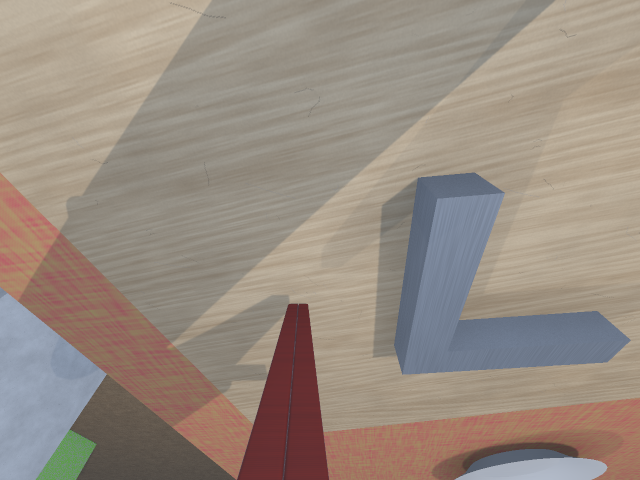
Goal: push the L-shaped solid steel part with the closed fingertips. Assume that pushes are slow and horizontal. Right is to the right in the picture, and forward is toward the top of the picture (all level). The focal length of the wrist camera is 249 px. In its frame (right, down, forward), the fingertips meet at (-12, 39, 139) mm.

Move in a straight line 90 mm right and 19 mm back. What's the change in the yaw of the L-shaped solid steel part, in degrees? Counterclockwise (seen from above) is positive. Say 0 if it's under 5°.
0

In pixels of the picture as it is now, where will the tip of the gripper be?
(448, 329)

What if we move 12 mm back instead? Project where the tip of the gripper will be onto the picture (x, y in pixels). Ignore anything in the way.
(299, 323)

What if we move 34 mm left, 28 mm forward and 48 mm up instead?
(183, 370)
